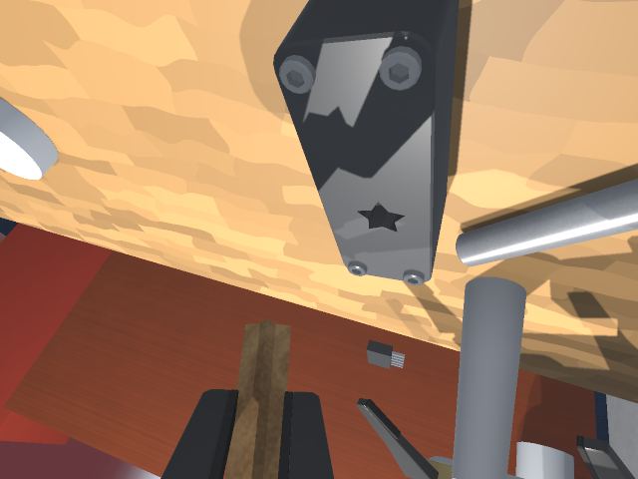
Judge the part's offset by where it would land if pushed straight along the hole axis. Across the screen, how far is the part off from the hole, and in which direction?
19 mm to the left
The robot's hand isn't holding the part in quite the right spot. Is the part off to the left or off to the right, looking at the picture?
It's off to the left.
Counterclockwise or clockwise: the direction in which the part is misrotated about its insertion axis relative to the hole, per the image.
clockwise
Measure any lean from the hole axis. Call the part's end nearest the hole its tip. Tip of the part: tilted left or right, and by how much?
Left by 17°
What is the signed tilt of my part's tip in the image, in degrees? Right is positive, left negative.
-17°
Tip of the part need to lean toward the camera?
Yes
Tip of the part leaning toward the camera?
No
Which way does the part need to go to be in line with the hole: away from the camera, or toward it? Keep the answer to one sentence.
It needs to go toward the camera.
